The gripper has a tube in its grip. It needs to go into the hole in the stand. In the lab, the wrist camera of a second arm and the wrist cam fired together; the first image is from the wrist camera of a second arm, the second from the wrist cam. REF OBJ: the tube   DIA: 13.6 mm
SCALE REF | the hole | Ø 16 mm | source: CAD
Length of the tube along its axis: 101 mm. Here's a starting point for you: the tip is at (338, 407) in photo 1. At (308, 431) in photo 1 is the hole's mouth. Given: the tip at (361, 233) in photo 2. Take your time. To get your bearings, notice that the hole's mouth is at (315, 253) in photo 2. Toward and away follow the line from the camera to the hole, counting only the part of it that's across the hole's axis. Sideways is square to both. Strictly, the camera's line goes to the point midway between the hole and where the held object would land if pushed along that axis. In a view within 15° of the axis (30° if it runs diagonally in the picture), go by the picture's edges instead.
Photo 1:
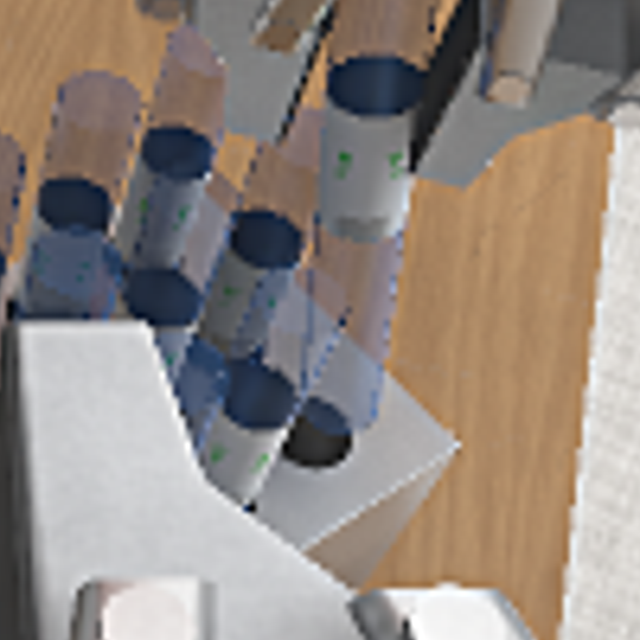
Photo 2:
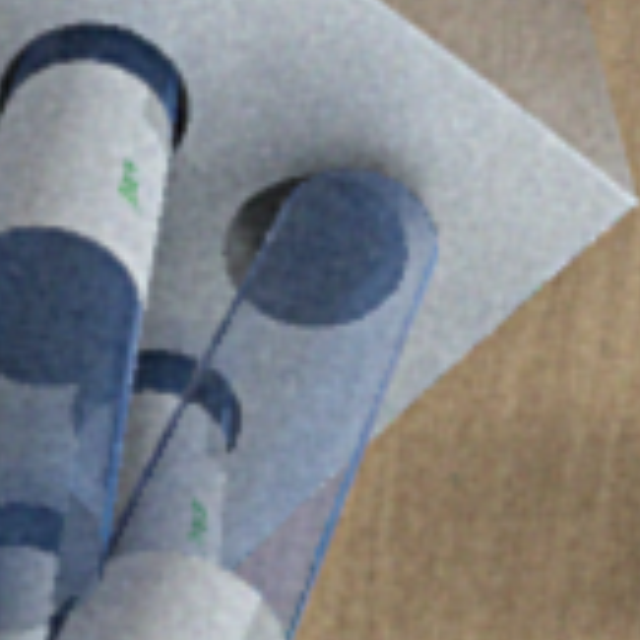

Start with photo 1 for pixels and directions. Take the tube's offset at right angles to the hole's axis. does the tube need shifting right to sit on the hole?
no
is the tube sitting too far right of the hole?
yes
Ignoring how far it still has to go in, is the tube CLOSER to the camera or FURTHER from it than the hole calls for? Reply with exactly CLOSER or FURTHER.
FURTHER
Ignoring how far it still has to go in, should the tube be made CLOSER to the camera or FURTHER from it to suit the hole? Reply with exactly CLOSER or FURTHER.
CLOSER
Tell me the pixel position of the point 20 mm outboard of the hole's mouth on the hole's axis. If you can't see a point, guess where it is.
(342, 368)
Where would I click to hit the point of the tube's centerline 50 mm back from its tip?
(360, 211)
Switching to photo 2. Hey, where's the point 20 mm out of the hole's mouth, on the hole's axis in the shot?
(312, 388)
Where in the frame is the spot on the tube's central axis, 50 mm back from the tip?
(181, 631)
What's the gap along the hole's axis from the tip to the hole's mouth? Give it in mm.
3.5 mm
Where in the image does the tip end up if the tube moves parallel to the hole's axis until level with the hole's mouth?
(361, 212)
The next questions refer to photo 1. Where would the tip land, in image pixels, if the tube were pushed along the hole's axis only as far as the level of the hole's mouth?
(332, 418)
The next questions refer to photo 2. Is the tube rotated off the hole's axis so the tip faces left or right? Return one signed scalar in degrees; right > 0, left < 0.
13
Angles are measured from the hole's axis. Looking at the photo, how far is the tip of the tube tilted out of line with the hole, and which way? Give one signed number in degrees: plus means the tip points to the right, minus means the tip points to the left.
13°
